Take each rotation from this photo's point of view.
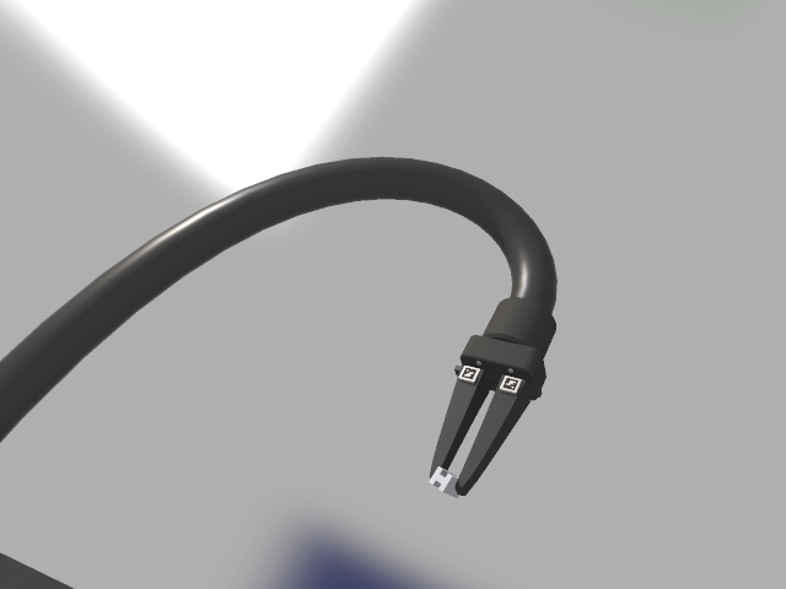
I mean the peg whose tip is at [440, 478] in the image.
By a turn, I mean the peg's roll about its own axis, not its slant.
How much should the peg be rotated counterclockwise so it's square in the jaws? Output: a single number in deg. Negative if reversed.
15
